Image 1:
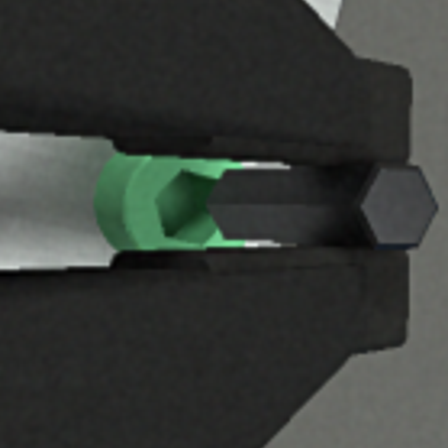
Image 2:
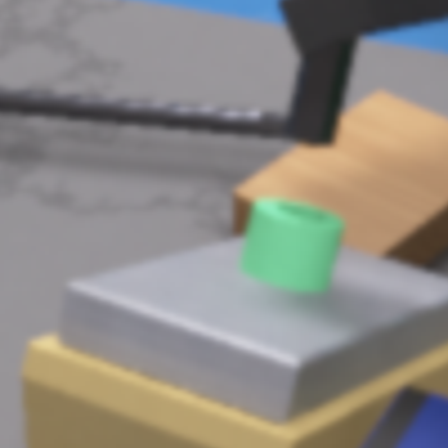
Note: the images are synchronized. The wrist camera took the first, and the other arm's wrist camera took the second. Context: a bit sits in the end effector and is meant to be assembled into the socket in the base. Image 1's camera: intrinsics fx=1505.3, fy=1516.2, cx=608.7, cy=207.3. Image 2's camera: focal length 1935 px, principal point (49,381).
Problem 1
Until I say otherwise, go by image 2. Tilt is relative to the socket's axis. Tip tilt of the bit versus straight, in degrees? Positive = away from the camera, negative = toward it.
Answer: +4°
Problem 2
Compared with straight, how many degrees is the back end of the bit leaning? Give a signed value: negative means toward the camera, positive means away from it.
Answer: -4°
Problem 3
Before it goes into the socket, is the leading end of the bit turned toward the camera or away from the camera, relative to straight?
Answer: away
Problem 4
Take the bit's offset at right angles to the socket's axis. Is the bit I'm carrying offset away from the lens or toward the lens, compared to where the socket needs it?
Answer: It's offset toward the lens.
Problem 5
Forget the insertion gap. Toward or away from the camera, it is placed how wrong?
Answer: Too much toward the camera
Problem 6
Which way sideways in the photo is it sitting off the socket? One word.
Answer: left
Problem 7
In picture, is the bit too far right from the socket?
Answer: No
